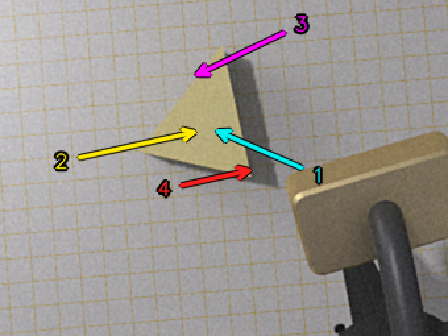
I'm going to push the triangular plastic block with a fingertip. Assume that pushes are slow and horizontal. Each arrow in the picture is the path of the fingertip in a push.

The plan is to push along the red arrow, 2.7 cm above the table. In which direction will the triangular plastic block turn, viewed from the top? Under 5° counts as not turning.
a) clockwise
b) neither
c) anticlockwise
c
